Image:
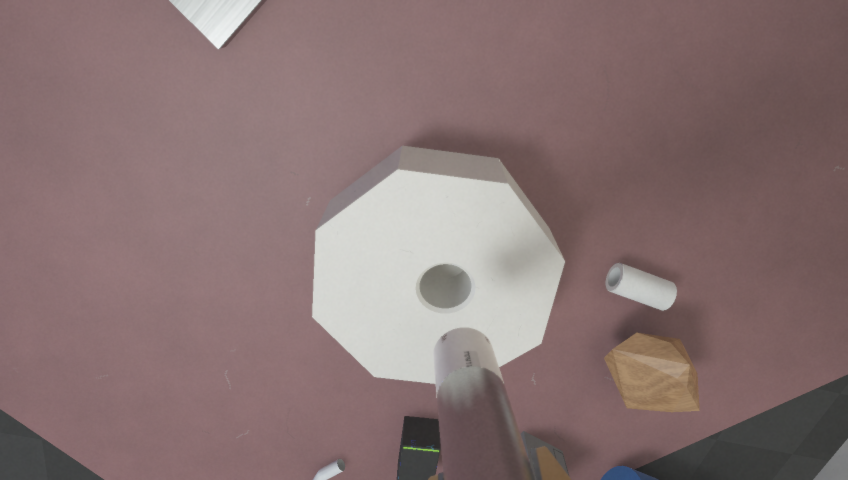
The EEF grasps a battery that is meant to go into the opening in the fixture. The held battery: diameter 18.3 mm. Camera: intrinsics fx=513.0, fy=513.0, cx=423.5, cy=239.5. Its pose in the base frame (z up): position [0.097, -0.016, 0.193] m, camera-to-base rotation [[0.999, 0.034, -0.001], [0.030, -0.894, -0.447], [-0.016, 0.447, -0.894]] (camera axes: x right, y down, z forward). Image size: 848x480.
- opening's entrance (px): [445, 288]
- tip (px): [463, 354]
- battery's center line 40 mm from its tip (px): [480, 440]
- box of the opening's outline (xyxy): [419, 266, 471, 310]
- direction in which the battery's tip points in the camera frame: [-0.03, -0.28, 0.96]
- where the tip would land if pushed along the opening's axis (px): [457, 284]
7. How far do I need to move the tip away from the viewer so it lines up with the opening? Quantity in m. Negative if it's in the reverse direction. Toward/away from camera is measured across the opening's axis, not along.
0.002
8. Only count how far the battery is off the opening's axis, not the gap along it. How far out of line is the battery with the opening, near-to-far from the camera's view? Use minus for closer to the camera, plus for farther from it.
-2 mm
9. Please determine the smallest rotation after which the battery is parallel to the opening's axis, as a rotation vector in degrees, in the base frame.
[10, -2, 0]
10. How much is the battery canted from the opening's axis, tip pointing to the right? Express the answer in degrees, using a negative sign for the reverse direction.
-3
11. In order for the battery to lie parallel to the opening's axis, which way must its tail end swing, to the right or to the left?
left
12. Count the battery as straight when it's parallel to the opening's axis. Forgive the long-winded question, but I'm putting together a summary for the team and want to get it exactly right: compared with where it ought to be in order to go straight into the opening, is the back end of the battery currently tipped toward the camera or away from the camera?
Toward
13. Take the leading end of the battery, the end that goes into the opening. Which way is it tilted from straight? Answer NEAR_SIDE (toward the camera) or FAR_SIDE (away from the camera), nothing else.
FAR_SIDE
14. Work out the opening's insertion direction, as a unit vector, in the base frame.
[0.00, 0.00, -1.00]
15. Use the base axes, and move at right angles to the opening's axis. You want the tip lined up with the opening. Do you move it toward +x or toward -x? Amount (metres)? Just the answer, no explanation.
-x, 0.004 m
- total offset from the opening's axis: 0.005 m
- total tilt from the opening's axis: 11°
